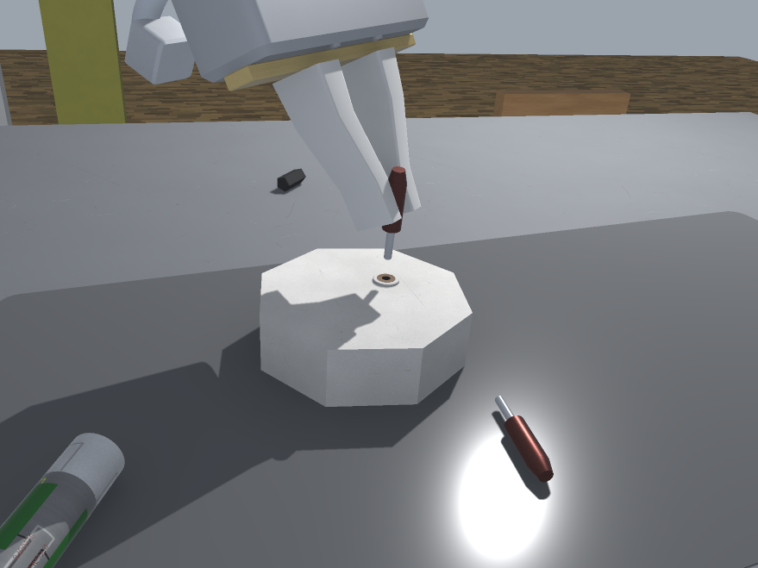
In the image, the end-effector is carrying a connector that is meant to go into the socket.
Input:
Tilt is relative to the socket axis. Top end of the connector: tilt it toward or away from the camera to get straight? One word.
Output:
away
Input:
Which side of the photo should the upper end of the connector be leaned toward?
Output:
The left.
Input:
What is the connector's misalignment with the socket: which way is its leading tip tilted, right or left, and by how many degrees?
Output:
Left, 2 degrees
